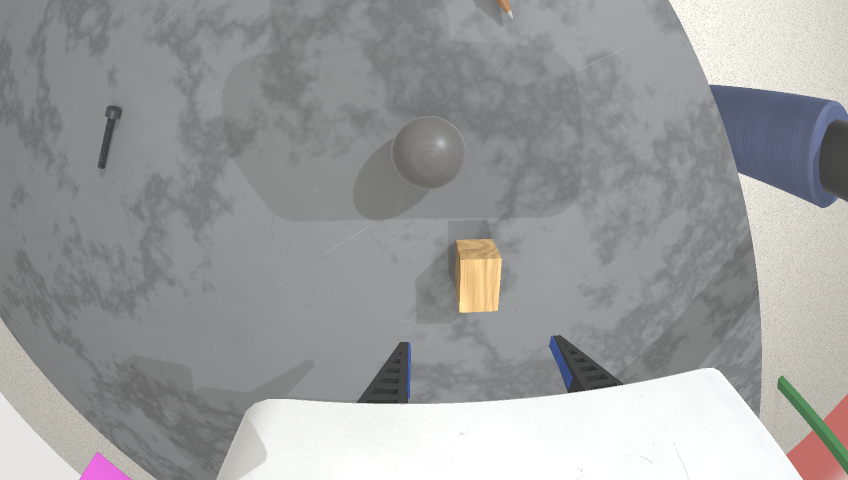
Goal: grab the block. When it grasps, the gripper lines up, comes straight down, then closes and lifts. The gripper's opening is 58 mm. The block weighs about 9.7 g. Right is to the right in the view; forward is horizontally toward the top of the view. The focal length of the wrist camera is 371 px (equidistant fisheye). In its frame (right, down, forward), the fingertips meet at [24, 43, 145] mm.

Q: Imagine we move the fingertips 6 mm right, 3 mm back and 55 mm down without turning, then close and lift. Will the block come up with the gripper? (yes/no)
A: yes

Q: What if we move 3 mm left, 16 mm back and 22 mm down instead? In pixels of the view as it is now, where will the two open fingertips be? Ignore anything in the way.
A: [406, 344] and [525, 340]

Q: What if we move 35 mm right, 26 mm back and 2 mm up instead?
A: [490, 392] and [606, 380]

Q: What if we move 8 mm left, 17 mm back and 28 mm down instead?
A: [396, 338] and [513, 334]

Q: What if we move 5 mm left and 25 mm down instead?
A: [400, 314] and [524, 310]

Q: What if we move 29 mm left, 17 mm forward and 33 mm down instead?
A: [347, 273] and [473, 271]

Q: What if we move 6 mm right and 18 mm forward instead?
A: [425, 310] and [571, 304]

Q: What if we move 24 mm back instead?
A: [411, 389] and [540, 382]
